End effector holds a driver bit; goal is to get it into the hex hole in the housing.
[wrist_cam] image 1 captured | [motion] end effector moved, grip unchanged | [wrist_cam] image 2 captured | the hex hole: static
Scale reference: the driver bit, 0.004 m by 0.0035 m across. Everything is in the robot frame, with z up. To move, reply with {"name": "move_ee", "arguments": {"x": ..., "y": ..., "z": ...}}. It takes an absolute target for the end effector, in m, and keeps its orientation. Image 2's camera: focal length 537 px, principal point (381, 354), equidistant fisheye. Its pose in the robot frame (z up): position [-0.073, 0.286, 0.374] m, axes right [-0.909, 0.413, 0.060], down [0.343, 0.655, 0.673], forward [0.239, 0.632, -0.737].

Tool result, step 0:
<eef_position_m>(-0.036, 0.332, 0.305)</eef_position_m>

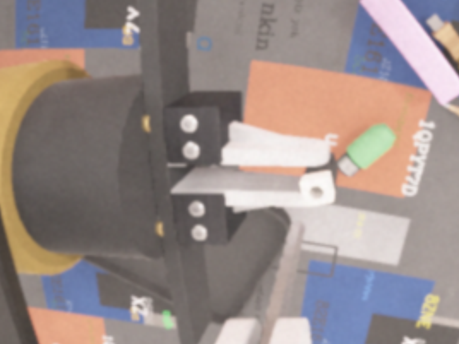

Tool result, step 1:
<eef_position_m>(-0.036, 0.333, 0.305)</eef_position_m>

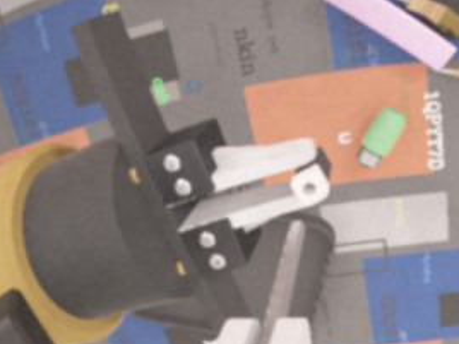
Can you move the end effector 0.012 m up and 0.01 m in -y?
{"name": "move_ee", "arguments": {"x": -0.036, "y": 0.323, "z": 0.317}}

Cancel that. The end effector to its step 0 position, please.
{"name": "move_ee", "arguments": {"x": -0.036, "y": 0.332, "z": 0.305}}
